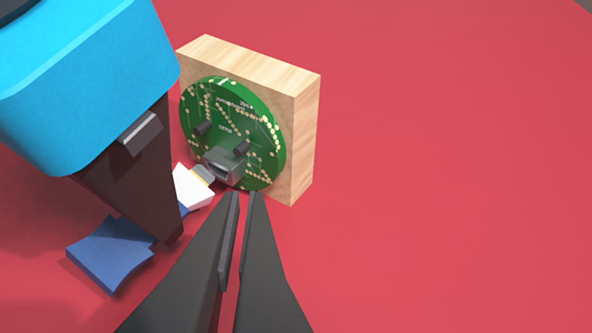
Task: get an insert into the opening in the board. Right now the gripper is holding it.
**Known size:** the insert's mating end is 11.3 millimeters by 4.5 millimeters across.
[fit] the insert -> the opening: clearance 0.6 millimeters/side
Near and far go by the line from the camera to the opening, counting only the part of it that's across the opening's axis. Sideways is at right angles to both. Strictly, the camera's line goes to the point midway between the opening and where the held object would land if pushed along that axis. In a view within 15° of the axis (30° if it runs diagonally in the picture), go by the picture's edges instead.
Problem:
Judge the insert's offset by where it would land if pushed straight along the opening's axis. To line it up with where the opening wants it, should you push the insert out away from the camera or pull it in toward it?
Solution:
Pull in
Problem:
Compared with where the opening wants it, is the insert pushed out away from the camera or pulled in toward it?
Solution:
Pushed out
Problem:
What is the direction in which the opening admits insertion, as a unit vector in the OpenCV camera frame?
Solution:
[0.54, -0.55, 0.64]
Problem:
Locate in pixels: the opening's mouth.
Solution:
x=217, y=171
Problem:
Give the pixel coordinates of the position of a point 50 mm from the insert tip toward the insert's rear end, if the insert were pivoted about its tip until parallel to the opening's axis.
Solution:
x=126, y=240
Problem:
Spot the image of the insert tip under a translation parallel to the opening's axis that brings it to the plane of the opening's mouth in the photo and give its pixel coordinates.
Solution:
x=211, y=168
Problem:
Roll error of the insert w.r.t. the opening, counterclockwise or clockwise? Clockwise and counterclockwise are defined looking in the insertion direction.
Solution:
clockwise
